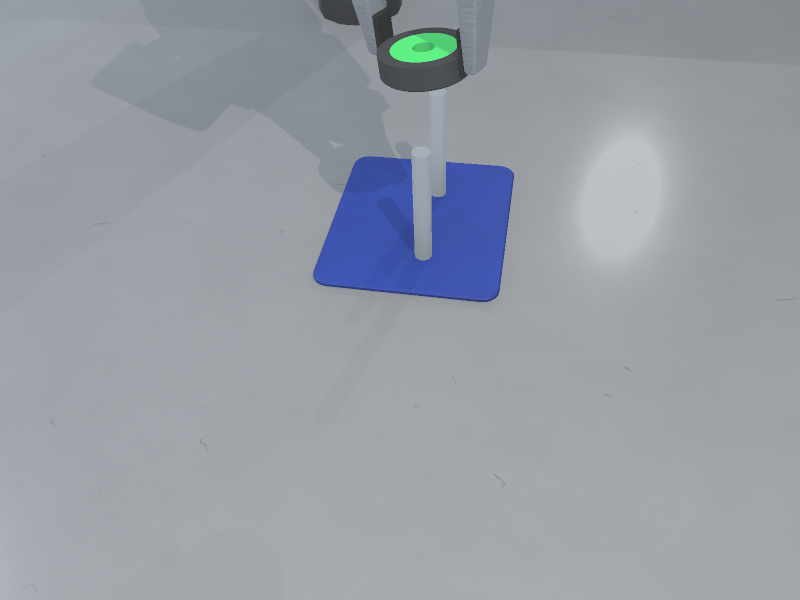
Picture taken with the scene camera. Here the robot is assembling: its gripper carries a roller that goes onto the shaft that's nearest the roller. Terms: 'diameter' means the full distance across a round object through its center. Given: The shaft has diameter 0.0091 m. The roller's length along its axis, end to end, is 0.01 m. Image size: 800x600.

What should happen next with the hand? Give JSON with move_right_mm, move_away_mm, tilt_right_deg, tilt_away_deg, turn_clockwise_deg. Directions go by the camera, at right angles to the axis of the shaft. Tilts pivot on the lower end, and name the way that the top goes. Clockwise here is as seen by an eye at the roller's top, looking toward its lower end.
{"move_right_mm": -2.9, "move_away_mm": 2.6, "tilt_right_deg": 5, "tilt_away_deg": -4, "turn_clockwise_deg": 0}
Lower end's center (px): [426, 70]
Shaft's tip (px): [421, 151]
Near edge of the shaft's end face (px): [421, 157]
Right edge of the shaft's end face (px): [430, 151]
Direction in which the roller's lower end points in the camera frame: [0.12, 0.74, 0.66]
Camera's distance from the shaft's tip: 35.2 cm
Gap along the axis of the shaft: 42.6 mm
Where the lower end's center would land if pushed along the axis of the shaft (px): [427, 155]
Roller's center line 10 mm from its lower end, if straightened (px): [425, 48]
